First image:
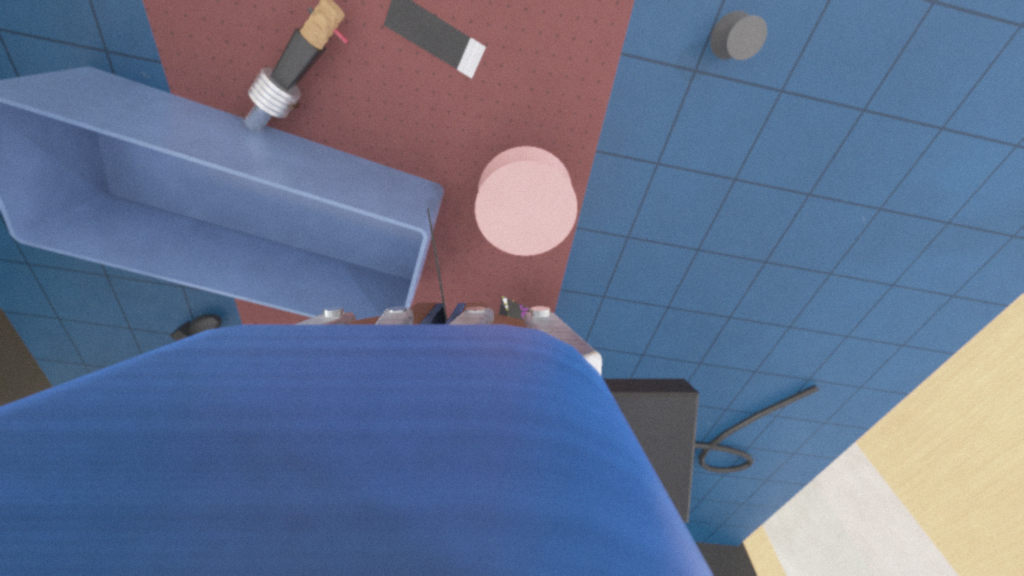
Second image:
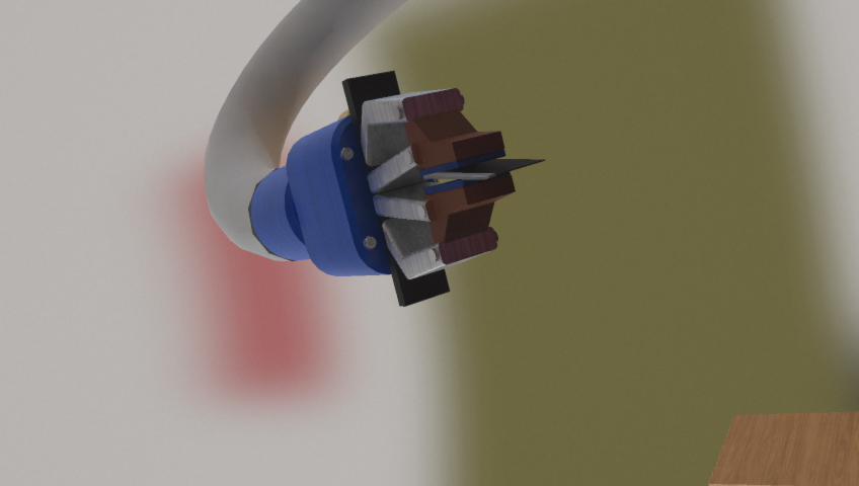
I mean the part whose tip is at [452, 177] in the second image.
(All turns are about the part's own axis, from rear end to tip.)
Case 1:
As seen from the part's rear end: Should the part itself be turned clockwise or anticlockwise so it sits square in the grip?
clockwise
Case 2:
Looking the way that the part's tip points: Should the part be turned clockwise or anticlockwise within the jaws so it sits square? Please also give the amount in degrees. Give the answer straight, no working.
14 degrees clockwise
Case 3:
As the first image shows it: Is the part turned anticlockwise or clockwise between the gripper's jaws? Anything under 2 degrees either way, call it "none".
anticlockwise
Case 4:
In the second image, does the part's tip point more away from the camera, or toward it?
toward
